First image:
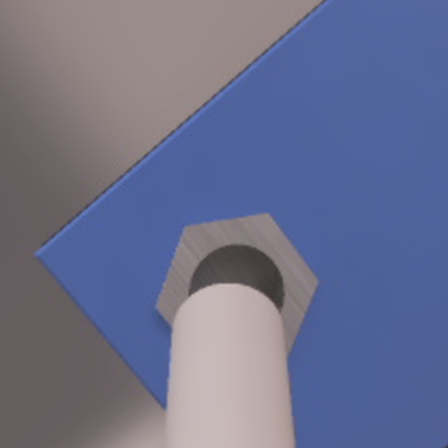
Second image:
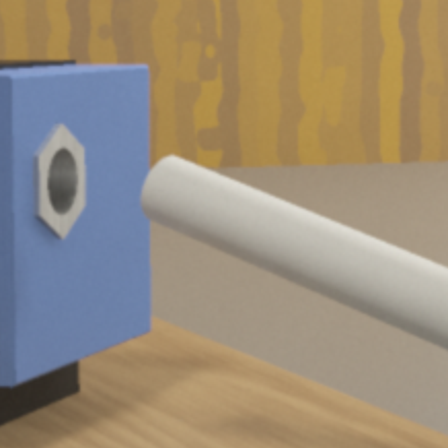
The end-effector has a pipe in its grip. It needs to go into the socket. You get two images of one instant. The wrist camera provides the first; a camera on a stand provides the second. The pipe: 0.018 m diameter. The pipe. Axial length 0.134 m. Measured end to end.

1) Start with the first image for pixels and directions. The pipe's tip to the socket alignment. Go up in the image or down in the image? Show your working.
Leading end at [227, 334], socket at [236, 294]
Gap along the axis ≈ 31.8 mm
Pushed straight in, it lands at [221, 311]
Its miss has a component of 17.7 px down in the image
Scale that way ≈ 5.33 px/mm
Offset = 17.7 / 5.33 = 3.3 mm
=> up

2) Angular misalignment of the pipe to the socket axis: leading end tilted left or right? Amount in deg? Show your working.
Leading end at [227, 334]
20 mm back along its center line: [228, 403]
If it were straight, that would be at [233, 353]
The difference has a component of 3.8 px left
At about 6.92 px/mm, that's 3.8 / 6.92 = 0.5 mm
Its back end leans asin(0.5 / 20) = 1° that way, so its leading end points right
=> right, 1°

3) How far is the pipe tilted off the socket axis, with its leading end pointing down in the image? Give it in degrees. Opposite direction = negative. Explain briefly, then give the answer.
Leading end at [227, 334]
20 mm back along its center line: [228, 403]
If it were straight, that would be at [233, 353]
The difference has a component of 51.3 px down in the image
At about 6.87 px/mm, that's 51.3 / 6.87 = 7.5 mm
Its back end leans asin(7.5 / 20) = 22° that way, so its leading end points up in the image
=> -22
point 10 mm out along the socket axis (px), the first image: [239, 299]
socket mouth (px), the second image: [62, 181]
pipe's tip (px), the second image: [163, 188]
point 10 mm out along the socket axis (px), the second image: [96, 182]
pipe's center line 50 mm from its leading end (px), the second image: [313, 252]
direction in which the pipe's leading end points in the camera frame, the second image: [-0.80, -0.29, 0.53]
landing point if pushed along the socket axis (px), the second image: [55, 185]

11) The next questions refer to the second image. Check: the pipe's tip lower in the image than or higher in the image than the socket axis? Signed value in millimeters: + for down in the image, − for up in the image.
1.2

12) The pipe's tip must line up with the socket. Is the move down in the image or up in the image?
up
